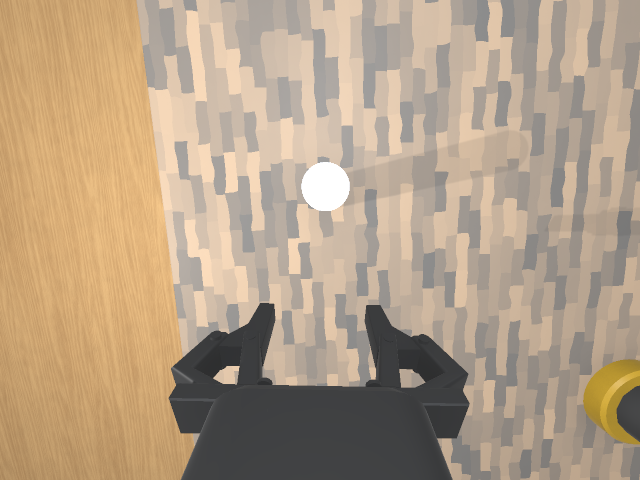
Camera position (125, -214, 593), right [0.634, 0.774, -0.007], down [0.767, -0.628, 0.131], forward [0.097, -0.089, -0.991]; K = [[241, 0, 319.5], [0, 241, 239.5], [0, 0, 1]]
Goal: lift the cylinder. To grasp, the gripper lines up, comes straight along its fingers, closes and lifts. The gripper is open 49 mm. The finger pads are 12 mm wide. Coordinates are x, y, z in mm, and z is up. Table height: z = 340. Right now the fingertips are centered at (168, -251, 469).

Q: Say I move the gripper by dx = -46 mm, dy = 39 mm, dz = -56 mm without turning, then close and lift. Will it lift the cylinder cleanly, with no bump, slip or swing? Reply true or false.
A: true

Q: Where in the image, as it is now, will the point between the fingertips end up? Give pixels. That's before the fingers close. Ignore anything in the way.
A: (321, 202)

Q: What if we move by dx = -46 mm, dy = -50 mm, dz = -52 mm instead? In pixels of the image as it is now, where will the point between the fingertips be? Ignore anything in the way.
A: (230, 277)

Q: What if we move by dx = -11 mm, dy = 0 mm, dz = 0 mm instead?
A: (306, 297)

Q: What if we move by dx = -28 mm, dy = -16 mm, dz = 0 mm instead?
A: (264, 292)

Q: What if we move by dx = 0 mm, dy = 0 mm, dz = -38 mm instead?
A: (320, 289)
